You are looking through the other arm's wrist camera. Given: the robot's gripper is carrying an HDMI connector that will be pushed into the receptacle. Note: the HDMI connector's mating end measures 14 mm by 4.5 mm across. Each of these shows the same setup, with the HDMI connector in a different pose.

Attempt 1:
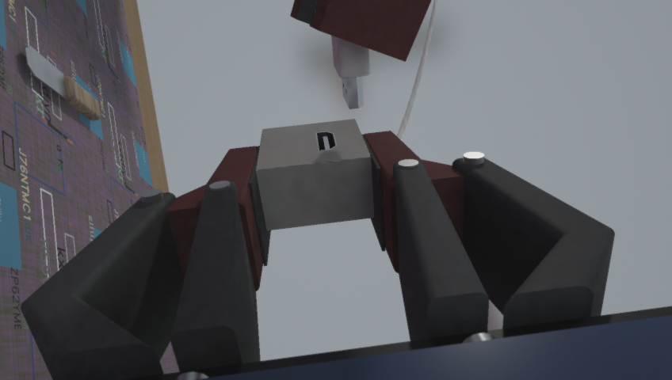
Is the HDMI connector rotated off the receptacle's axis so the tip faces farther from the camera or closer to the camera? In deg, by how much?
0°
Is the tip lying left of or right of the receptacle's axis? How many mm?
Right, 8.9 mm
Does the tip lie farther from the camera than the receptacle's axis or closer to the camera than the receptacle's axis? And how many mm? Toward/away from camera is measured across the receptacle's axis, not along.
Farther, 5.4 mm
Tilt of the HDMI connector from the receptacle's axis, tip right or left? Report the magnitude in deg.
0°
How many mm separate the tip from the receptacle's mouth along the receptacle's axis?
9.2 mm

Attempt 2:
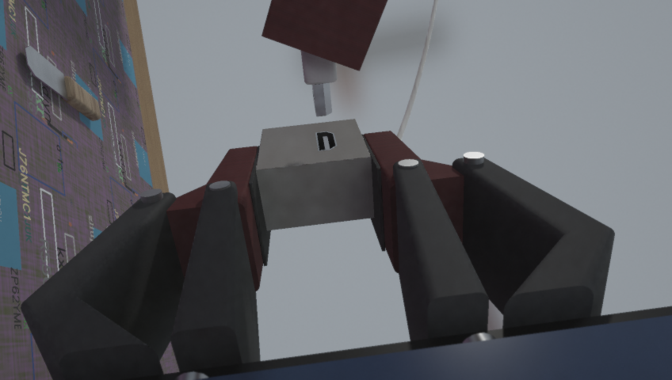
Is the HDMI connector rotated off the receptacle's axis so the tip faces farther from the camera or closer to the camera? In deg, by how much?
0°
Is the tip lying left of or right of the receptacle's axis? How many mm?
0.0 mm
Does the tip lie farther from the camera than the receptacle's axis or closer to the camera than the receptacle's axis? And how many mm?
0.0 mm
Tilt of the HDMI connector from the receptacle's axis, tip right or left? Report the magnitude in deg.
0°
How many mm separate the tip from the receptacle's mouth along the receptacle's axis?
9.7 mm

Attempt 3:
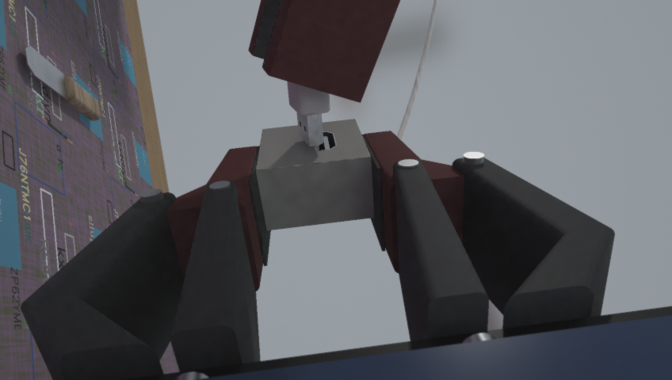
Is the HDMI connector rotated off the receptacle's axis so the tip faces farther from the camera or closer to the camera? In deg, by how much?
Closer, 5°
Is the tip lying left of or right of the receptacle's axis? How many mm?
Left, 4.1 mm
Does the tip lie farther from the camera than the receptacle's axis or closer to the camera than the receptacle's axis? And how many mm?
Closer, 2.6 mm
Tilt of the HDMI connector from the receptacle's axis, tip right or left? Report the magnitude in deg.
Left, 2°
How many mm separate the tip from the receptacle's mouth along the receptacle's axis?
1.6 mm
